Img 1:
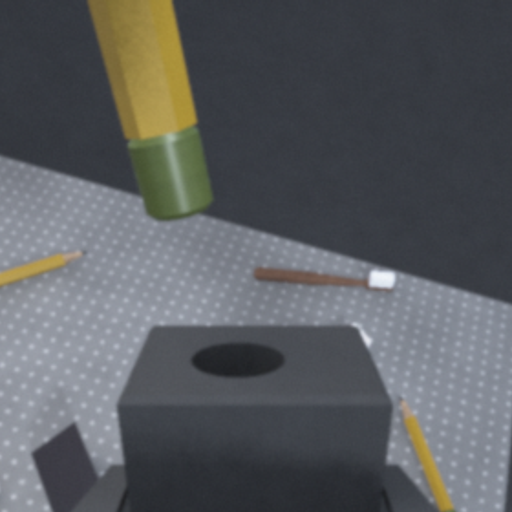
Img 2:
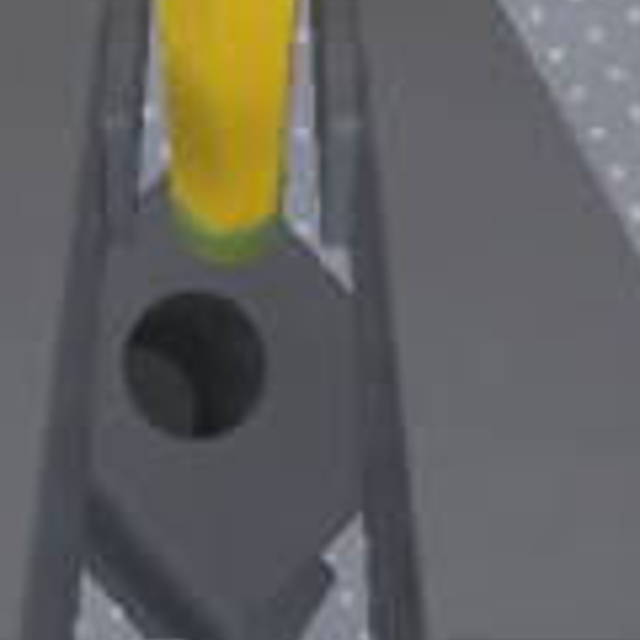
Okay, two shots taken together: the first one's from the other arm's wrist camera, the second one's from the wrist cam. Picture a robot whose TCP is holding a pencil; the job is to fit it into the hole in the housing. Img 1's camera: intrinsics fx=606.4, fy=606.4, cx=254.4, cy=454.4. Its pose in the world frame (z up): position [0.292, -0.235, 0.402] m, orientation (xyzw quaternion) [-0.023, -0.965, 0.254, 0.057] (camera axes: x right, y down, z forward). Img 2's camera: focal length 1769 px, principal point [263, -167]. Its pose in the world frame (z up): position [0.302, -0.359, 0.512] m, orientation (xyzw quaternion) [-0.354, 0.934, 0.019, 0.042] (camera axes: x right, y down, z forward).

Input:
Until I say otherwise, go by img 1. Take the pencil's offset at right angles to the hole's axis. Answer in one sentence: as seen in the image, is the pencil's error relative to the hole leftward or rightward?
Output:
Its error is leftward.
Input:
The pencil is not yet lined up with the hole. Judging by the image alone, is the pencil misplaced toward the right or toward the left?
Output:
Toward the left
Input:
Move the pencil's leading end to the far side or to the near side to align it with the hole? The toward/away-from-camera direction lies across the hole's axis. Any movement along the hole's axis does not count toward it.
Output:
Near side
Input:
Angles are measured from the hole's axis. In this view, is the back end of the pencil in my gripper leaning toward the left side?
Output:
Yes
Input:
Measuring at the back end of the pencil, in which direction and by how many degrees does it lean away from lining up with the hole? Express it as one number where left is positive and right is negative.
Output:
+11°
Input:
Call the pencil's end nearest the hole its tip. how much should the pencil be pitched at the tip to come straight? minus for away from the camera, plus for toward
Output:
+5°
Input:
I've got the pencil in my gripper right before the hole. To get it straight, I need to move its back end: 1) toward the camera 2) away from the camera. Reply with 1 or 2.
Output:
2
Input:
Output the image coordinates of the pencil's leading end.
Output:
[181, 212]
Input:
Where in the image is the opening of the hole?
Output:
[238, 359]
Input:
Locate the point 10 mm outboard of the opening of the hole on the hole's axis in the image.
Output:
[237, 300]
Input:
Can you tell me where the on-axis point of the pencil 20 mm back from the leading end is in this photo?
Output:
[145, 67]
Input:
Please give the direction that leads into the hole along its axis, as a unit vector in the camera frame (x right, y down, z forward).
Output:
[0.00, 0.86, 0.51]
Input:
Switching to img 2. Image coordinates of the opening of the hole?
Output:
[195, 364]
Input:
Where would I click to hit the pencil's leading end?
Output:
[228, 211]
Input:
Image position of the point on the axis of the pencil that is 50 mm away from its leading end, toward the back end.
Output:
[231, 27]
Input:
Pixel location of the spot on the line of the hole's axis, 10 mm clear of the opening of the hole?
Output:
[212, 351]
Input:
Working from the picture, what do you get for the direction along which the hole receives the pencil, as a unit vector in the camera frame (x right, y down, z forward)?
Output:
[-0.21, 0.40, 0.89]
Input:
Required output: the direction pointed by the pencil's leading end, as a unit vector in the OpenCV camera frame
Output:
[-0.02, 0.47, 0.88]
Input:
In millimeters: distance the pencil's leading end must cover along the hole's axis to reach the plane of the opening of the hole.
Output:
22.1 mm
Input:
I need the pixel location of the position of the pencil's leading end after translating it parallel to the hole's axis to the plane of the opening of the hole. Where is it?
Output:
[189, 254]
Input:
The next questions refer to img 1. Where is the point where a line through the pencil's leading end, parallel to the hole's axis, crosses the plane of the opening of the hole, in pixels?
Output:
[188, 343]
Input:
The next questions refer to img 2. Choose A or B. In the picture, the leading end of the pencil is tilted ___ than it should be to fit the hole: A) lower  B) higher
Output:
A
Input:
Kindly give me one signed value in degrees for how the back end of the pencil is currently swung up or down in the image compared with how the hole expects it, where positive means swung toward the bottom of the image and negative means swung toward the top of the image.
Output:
-3°
